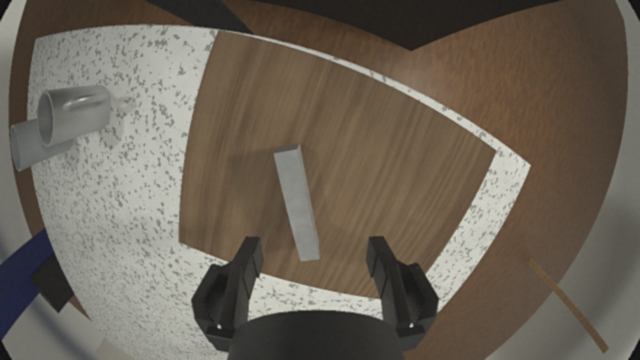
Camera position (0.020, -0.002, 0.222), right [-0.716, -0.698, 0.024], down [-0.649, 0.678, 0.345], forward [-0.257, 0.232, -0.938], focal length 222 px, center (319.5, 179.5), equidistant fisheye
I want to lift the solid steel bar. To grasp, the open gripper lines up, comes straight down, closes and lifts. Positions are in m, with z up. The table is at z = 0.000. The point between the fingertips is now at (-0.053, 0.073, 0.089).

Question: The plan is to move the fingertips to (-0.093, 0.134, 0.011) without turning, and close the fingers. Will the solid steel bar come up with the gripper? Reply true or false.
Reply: false
